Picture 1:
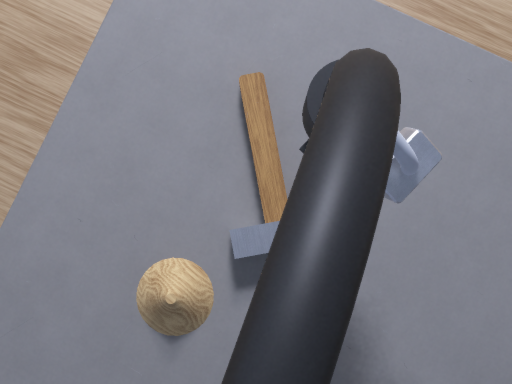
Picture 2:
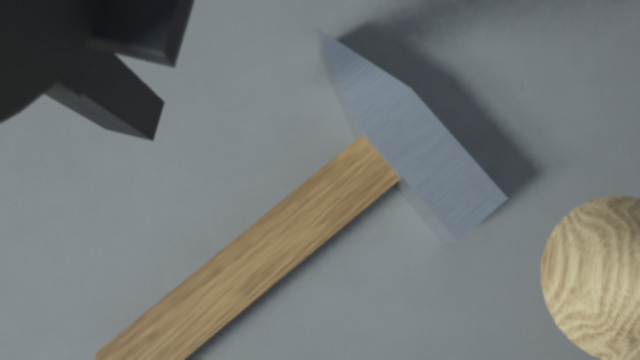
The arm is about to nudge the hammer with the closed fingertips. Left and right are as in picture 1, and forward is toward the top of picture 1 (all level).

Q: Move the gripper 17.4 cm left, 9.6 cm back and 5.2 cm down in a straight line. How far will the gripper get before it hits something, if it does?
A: All the way
